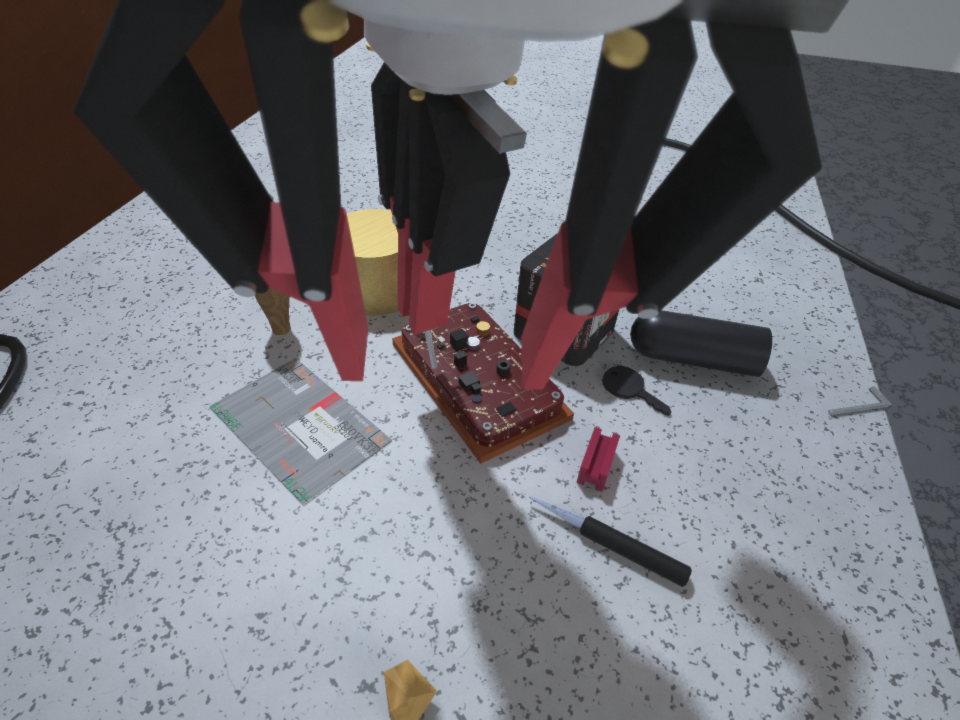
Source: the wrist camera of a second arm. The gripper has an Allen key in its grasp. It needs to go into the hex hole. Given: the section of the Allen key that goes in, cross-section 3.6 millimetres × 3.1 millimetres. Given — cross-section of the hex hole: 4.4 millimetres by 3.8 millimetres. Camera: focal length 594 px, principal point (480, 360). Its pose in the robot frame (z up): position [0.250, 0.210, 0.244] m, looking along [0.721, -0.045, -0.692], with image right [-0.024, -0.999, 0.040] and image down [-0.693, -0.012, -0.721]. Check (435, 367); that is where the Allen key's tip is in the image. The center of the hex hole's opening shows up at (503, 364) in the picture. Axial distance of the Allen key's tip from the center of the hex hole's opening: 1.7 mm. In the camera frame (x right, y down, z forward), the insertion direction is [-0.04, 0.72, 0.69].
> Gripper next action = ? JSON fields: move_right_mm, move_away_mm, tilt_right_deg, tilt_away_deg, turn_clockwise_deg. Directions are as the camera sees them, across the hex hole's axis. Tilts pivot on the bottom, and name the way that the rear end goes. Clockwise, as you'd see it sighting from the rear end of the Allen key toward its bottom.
{"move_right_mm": 36.7, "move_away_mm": 5.8, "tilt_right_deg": 11, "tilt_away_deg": -16, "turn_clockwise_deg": -1}
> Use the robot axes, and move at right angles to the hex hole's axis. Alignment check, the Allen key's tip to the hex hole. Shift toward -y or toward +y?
-y
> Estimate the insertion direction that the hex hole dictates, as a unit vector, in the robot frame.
[0.00, 0.00, -1.00]
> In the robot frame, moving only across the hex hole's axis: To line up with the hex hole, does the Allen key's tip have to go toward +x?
Yes
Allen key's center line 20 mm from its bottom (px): (428, 333)
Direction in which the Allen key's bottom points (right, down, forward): [0.14, 0.87, 0.47]
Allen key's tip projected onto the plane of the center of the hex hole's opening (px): (435, 369)
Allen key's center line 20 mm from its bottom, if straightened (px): (434, 339)
